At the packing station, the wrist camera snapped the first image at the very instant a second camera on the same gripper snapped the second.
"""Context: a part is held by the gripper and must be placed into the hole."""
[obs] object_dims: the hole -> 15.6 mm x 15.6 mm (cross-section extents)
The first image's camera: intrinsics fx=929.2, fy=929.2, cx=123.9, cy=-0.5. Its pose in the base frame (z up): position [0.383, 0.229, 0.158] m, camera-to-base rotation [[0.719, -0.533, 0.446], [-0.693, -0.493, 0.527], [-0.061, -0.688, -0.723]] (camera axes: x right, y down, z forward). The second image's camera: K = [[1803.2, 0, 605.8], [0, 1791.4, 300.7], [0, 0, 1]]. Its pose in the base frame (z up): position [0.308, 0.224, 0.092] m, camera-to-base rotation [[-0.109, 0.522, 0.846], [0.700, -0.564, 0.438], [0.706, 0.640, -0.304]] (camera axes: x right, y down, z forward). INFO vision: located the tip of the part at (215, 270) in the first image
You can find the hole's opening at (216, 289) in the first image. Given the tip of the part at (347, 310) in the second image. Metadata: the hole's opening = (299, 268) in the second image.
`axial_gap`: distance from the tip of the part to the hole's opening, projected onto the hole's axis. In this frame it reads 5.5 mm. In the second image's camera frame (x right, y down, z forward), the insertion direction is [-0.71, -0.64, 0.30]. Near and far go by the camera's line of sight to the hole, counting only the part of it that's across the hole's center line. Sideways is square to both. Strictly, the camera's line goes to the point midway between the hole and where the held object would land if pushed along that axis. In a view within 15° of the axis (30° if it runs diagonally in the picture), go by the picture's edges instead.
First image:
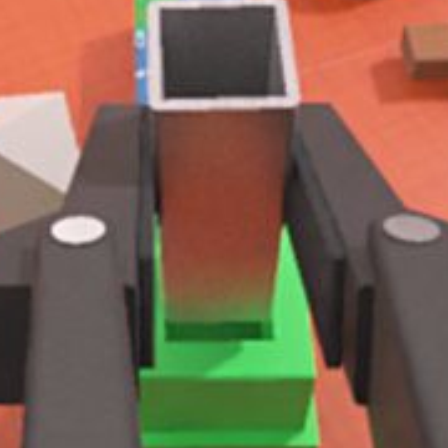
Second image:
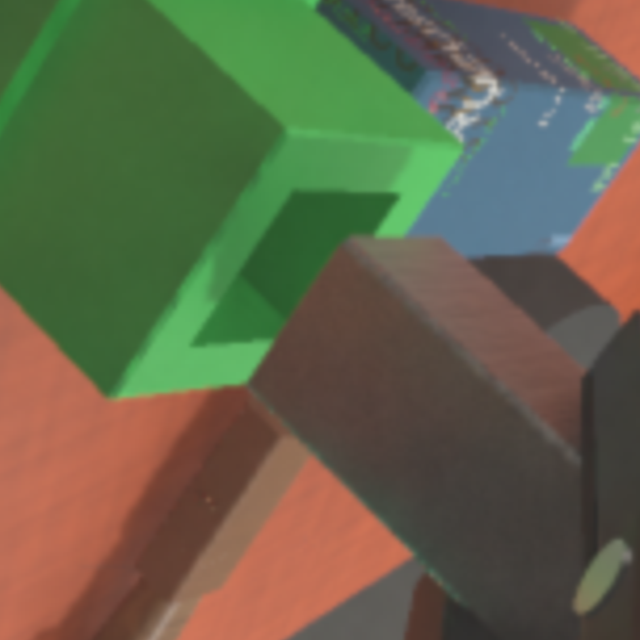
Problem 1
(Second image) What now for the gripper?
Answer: It's lined up and straight, so push it straight in.

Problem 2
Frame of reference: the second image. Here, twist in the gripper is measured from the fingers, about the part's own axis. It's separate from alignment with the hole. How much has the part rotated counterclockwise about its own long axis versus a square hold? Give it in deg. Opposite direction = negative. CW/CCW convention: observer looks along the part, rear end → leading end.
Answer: 0

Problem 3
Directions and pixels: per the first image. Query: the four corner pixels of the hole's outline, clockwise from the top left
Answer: (162, 242), (265, 240), (275, 341), (164, 342)

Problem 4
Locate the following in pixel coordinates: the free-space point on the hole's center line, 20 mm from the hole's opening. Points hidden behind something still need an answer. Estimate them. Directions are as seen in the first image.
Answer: (218, 219)

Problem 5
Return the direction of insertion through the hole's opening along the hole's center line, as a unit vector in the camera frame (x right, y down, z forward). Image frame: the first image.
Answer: [0.06, 0.69, 0.72]

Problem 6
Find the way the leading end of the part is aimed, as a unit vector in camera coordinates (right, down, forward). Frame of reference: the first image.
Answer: [0.06, 0.69, 0.73]

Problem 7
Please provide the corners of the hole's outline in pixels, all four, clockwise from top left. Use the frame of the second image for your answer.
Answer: (293, 189), (403, 193), (304, 337), (187, 347)

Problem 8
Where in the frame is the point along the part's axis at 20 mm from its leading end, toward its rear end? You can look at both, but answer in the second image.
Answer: (523, 481)

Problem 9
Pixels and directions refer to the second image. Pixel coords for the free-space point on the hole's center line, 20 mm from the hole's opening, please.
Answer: (471, 434)

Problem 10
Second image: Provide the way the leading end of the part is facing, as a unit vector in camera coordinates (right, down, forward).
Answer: [-0.70, -0.64, 0.31]

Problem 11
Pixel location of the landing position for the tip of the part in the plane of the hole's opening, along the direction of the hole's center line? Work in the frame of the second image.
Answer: (301, 266)

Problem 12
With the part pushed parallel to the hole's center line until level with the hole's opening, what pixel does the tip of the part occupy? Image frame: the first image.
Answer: (215, 288)
